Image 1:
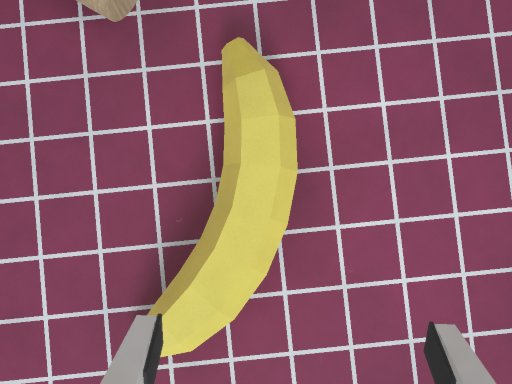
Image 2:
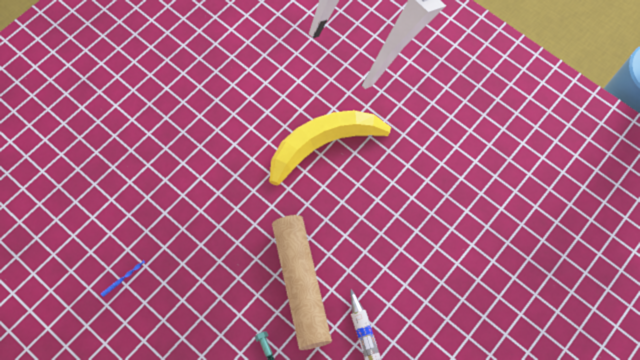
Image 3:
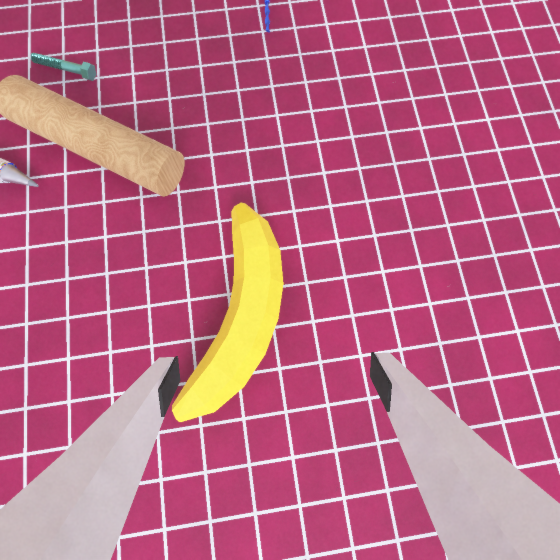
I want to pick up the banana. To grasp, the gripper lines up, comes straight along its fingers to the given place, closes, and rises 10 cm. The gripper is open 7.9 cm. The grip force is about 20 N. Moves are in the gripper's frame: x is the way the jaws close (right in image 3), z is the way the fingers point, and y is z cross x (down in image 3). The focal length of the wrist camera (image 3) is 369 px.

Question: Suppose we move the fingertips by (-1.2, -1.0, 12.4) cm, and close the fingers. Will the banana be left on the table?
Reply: No.

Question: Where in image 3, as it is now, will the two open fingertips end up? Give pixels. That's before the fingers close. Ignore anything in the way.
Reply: (202, 269) and (310, 267)
